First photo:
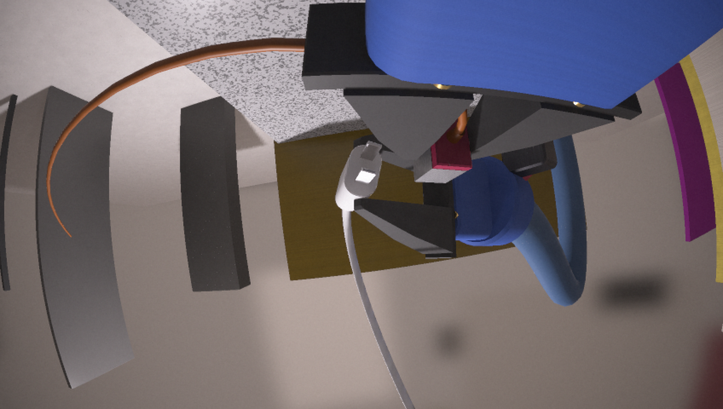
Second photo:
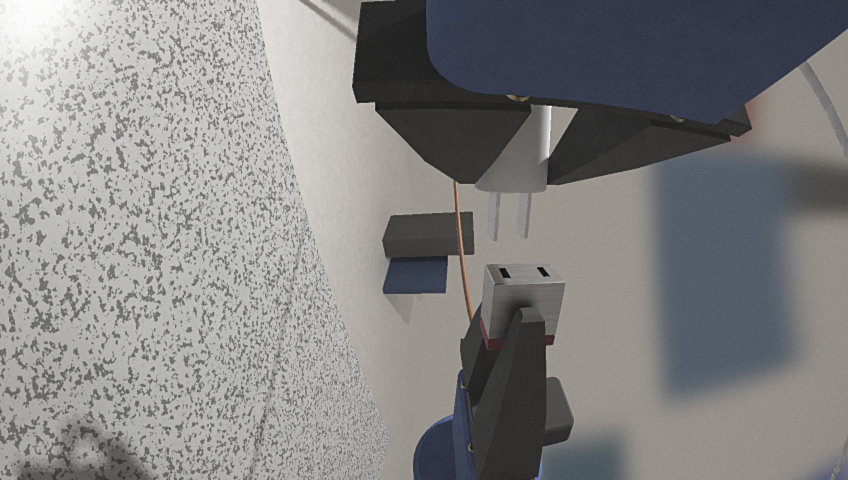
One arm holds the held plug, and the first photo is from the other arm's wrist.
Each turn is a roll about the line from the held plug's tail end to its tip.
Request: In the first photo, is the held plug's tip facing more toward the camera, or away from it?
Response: Toward
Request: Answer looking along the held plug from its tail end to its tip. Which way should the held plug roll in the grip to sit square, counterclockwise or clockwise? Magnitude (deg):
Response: Clockwise, 13.3°
